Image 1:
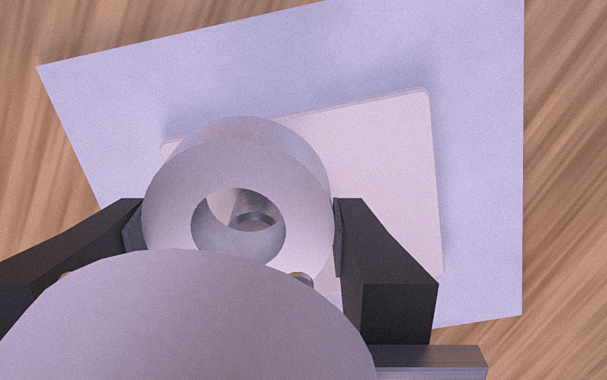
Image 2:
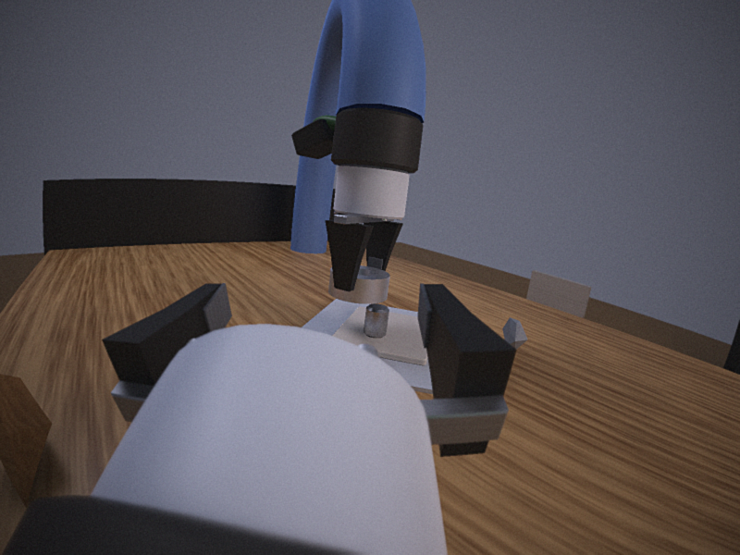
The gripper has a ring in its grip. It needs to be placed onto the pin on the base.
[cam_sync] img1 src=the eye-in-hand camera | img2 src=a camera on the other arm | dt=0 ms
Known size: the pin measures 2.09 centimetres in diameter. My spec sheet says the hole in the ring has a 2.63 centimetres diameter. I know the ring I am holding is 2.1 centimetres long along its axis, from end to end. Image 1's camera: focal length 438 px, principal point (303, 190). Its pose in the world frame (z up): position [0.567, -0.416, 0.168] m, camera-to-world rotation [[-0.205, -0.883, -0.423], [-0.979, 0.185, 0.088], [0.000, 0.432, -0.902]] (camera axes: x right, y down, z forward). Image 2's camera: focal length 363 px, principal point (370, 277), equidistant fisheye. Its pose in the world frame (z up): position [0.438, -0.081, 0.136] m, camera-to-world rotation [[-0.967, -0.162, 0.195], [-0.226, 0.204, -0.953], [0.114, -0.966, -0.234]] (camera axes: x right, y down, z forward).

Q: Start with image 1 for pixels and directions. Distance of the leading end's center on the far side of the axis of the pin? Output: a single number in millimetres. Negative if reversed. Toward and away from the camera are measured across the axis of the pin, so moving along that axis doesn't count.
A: -20.0
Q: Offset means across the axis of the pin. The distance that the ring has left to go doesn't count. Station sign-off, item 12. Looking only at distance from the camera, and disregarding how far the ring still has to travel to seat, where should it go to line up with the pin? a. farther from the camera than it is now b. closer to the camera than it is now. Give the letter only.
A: a
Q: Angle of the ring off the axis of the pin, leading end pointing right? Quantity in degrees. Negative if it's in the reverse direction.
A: 0
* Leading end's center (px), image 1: (247, 196)
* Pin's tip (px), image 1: (254, 240)
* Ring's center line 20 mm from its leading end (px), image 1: (239, 228)
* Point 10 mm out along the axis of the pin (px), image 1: (251, 256)
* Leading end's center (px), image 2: (357, 294)
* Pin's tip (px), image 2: (378, 306)
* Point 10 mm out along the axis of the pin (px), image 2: (379, 296)
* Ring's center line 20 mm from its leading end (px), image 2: (360, 273)
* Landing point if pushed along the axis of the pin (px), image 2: (357, 301)
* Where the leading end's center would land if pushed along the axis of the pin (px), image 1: (249, 187)
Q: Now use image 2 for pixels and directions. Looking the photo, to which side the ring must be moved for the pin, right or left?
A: Right
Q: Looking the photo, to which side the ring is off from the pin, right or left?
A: Left
